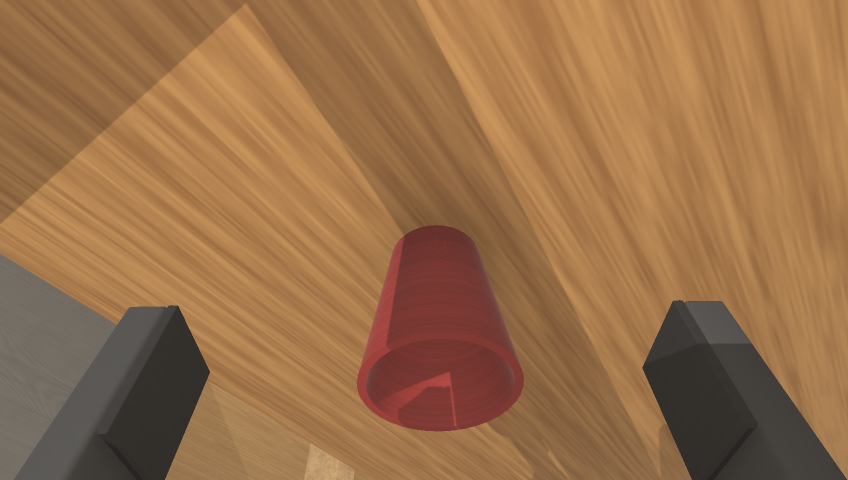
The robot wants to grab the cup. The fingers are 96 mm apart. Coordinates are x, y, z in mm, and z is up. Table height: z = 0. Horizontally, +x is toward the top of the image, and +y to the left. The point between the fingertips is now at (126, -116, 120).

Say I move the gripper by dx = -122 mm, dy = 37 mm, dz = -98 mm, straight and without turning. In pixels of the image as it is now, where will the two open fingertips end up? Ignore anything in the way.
(264, 344) and (444, 342)

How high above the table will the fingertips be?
22 mm

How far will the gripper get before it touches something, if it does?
About 73 mm

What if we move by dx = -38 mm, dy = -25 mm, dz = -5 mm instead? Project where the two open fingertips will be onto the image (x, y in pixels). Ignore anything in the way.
(338, 416) and (695, 412)

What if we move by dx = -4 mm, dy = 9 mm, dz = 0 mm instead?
(160, 353) and (607, 348)
